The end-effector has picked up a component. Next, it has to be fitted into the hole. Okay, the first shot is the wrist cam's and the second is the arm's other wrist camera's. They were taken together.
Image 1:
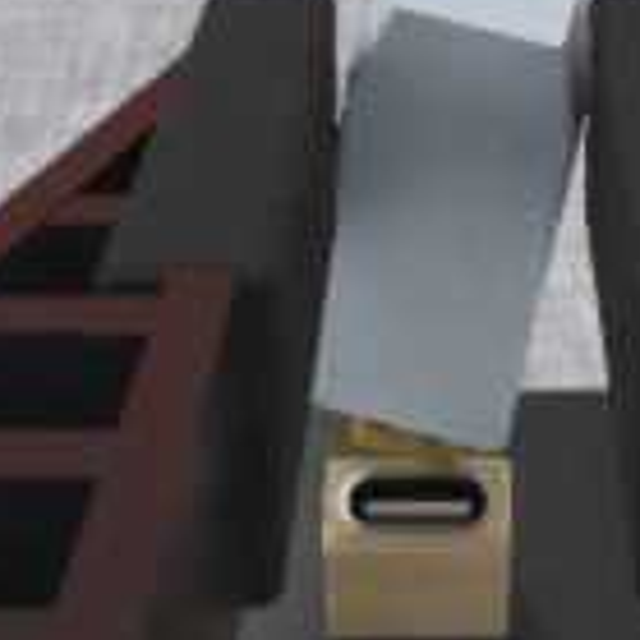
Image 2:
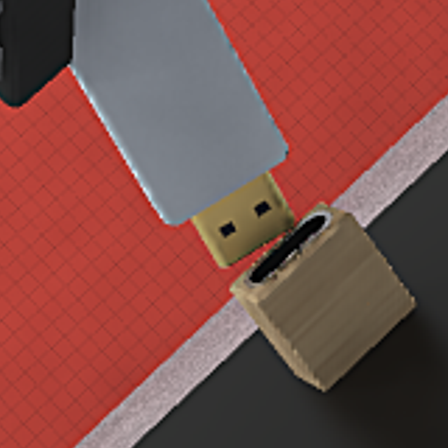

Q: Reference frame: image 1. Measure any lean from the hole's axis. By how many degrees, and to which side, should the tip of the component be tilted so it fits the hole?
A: 7° to the right
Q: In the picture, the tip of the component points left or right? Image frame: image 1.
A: left
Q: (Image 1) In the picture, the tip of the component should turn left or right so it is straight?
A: right
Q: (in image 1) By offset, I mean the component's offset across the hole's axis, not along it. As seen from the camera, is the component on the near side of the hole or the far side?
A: far
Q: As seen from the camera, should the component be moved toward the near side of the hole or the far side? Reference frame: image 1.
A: near
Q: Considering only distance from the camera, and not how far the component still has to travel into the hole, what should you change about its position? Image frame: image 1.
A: Move it closer to the camera
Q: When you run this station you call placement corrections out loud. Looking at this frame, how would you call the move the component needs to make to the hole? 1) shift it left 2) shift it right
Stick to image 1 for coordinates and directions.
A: 2
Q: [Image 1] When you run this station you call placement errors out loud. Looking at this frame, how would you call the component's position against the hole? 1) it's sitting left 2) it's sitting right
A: 1
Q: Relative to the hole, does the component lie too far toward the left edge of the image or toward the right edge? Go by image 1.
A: It lies too far toward the left edge.
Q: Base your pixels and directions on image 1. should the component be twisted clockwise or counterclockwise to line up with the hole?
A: counterclockwise
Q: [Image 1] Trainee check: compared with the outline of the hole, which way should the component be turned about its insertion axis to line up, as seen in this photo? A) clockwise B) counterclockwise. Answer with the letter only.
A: B
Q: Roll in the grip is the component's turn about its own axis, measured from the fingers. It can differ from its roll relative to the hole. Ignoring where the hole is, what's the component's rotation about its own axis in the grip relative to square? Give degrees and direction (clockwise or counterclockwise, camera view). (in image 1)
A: 12° clockwise
